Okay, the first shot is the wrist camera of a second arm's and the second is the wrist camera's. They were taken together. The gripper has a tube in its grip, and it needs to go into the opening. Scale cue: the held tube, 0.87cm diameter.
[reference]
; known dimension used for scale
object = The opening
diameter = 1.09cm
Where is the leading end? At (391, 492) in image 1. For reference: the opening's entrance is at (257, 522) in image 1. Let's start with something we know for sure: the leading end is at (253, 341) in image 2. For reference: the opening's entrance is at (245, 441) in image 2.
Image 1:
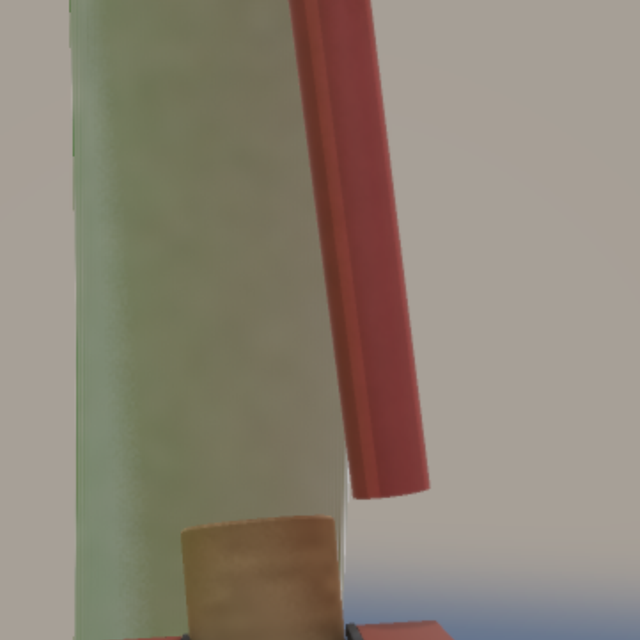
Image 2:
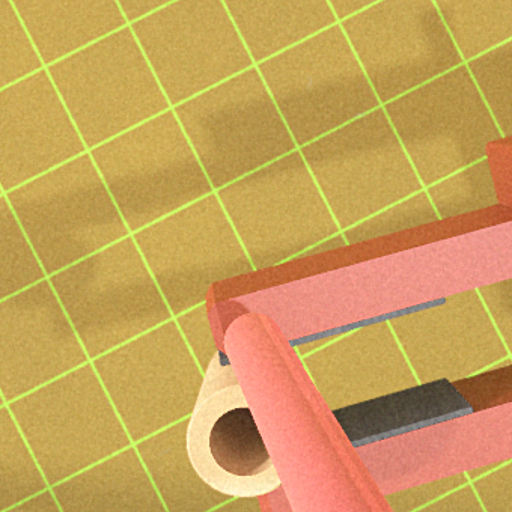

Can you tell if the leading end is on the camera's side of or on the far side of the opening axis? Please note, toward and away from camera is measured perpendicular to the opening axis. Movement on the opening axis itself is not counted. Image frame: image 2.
Camera's side
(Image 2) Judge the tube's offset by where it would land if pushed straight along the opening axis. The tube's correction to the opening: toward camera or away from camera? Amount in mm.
Away from camera, 16.0 mm.
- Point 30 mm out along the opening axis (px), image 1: (234, 264)
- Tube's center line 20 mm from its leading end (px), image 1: (368, 311)
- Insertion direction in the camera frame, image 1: [0.09, 1.00, -0.04]
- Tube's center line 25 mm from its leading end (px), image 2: (277, 387)
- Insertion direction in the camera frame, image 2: [-0.04, -0.15, 0.99]
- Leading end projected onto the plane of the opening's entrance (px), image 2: (253, 338)
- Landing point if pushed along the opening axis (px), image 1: (392, 508)
